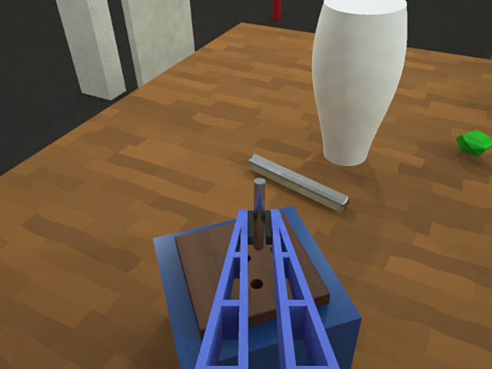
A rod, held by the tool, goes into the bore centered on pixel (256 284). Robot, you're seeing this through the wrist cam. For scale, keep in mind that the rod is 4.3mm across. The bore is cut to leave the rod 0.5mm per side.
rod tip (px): (258, 249)
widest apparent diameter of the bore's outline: 13 px
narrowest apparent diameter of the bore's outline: 10 px
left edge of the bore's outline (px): (250, 284)
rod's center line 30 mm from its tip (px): (259, 187)
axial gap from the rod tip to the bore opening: 10 mm
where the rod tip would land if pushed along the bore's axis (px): (258, 266)
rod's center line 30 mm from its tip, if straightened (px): (257, 192)

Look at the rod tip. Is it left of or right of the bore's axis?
right

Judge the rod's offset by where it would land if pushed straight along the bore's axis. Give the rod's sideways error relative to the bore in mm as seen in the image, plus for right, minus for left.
+1 mm

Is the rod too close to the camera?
No.

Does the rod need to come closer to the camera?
Yes.

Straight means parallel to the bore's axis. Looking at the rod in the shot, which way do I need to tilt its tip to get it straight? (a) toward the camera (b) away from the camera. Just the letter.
b

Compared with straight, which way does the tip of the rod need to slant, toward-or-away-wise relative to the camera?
Away from the camera
